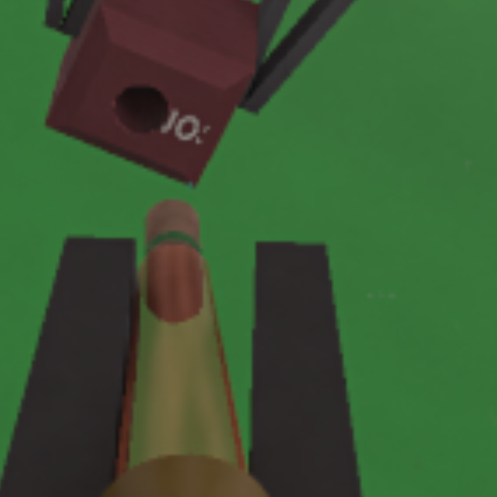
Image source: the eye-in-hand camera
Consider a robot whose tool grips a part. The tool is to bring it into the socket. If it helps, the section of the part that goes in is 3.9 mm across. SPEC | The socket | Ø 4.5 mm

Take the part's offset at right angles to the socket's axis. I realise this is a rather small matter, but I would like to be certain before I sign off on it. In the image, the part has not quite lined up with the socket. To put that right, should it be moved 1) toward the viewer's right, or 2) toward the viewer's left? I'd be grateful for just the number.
2

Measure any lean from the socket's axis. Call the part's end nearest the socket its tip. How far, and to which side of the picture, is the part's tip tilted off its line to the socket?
4.7° to the left

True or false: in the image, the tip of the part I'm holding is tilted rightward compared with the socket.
False

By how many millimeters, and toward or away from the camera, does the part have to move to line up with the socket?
1.7 mm away from the camera.

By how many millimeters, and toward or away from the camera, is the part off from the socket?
1.7 mm toward the camera.
